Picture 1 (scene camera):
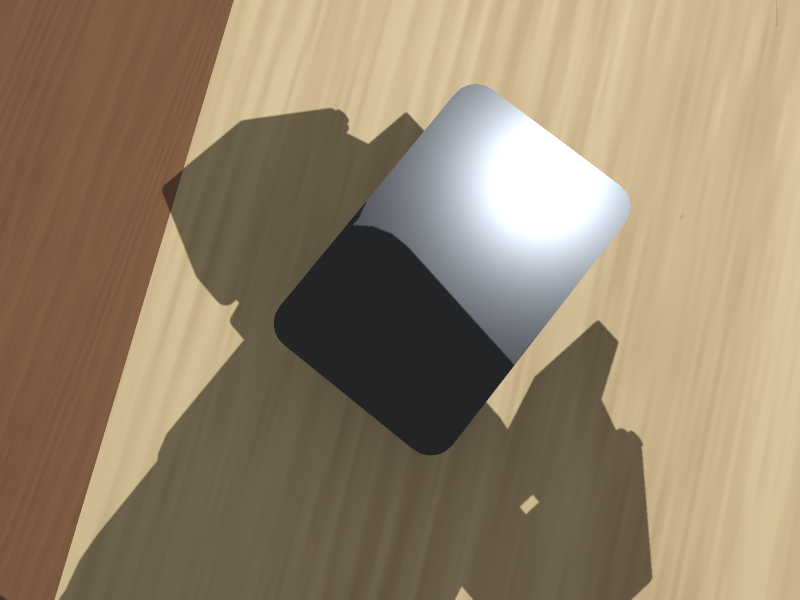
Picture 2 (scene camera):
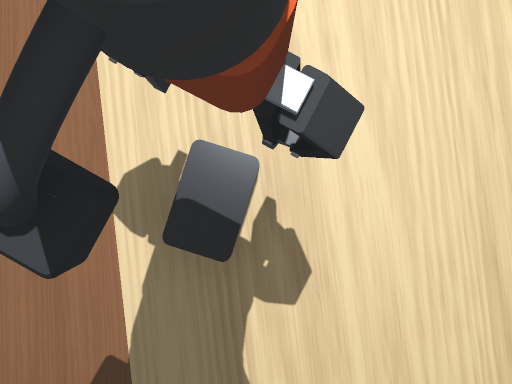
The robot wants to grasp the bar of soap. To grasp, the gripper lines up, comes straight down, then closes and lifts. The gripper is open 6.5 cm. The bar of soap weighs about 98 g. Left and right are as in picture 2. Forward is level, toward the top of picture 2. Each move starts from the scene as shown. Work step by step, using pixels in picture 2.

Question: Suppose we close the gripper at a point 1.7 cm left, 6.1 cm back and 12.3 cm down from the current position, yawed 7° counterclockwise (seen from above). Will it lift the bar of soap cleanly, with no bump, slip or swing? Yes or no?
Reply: Open fingertips: (173, 193) and (247, 221)
Their height above the table: 0.7 cm
Way in: clear.
The fingers overlap it by 1.8 cm from their tips.
Width at the pads: 5.6 cm
Once gripped, the pads press on it head-on.
Weight: about 98 g
Center of mass: (212, 200), 0.5 cm horizontally from the middle of where it's gripped
The pads can hold that.
Answer: Yes

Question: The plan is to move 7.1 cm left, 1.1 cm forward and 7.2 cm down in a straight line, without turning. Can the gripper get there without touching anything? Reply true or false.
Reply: Path of the gripper's tip: (222, 102) to (131, 106)
Height above the table: 13.0 cm to 5.8 cm
Nothing is in the way.
Answer: true

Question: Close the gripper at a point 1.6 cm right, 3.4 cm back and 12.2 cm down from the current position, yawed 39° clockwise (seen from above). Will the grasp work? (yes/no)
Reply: Open fingertips: (235, 137) and (266, 210)
Their height above the table: 0.8 cm
Way in: clear.
The fingers overlap it by 1.7 cm from their tips.
They meet a corner or a slope.
That's too steep for friction to hold.
Answer: no

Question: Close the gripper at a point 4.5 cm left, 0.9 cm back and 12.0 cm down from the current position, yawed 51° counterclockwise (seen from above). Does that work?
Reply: Open fingertips: (139, 159) and (212, 127)
Their height above the table: 1.1 cm
Way in: clear.
The fingers overlap it by 1.5 cm from their tips.
They only catch its edge, so the first finger pushes it aside.
Answer: No

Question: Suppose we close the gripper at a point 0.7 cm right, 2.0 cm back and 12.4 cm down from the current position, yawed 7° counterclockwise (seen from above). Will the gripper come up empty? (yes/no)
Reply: Open fingertips: (203, 142) and (277, 170)
Their height above the table: 0.6 cm
Way in: a finger hits the bar of soap at (196, 140).
Answer: yes

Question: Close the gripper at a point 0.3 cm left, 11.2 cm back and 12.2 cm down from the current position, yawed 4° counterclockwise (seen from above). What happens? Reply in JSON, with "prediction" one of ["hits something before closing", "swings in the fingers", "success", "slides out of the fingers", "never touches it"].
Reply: Open fingertips: (191, 253) and (264, 285)
Their height above the table: 0.9 cm
Way in: a finger hits the bar of soap at (194, 241).
Answer: {"prediction": "hits something before closing"}
